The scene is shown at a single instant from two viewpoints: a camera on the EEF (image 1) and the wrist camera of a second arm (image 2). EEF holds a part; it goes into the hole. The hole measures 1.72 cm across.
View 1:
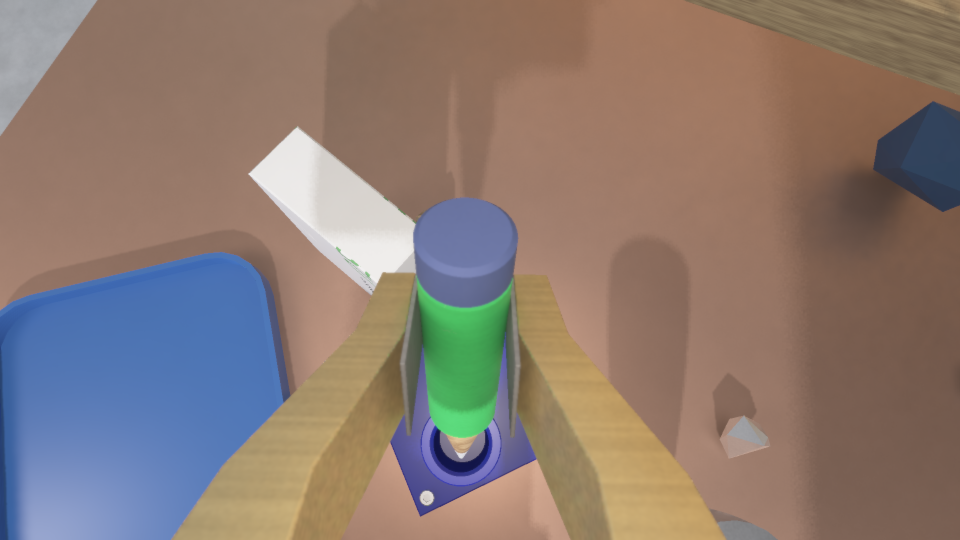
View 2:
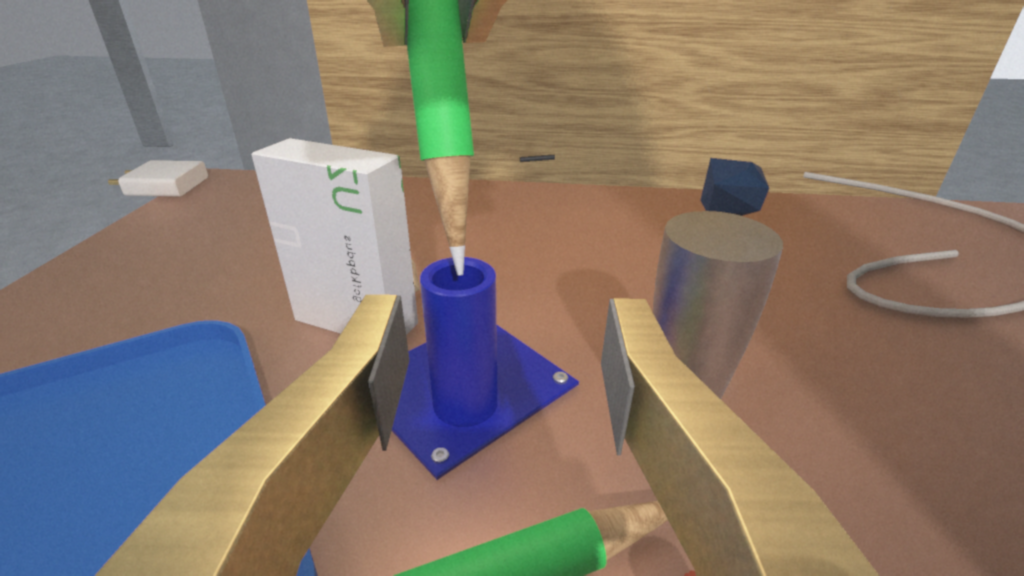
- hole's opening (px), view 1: (461, 443)
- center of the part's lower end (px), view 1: (461, 455)
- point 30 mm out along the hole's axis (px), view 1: (459, 448)
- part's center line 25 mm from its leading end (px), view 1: (461, 423)
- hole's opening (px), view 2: (458, 274)
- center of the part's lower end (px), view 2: (460, 274)
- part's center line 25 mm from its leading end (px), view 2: (451, 196)
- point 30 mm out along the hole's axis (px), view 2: (453, 188)
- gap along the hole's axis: 2 mm
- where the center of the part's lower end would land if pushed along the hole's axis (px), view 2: (460, 279)
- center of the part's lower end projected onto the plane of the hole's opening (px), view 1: (461, 455)

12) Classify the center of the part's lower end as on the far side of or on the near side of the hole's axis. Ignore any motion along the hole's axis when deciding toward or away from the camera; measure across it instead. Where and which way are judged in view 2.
near side

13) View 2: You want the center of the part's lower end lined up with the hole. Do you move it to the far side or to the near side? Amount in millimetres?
far side, 3 mm

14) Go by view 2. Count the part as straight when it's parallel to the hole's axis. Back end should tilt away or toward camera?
toward

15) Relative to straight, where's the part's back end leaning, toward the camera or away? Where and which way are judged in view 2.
It's leaning away from the camera.

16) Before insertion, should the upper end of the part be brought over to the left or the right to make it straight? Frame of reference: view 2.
right

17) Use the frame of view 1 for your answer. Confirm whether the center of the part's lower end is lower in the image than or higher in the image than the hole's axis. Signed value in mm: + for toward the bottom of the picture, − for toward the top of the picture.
4

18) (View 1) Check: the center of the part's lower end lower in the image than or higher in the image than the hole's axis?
lower
